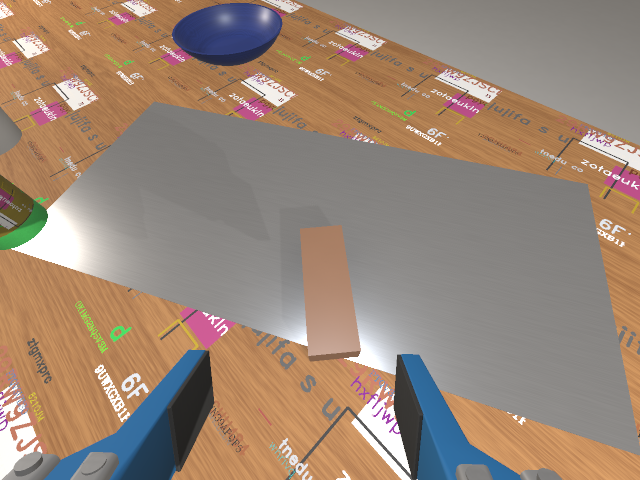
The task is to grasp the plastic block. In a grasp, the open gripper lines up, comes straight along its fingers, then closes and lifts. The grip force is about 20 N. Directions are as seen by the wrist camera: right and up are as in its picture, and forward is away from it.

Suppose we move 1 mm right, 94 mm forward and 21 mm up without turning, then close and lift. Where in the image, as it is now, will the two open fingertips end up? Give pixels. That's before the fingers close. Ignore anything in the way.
(261, 284) and (361, 285)

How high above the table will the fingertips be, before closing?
14 mm

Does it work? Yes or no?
Yes

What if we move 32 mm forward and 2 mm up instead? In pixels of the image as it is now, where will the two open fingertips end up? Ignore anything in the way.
(235, 343) and (378, 346)

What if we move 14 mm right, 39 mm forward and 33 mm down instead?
(265, 405) and (402, 409)

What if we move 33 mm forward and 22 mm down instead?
(236, 390) and (377, 393)

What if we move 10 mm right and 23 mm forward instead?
(252, 354) and (405, 357)
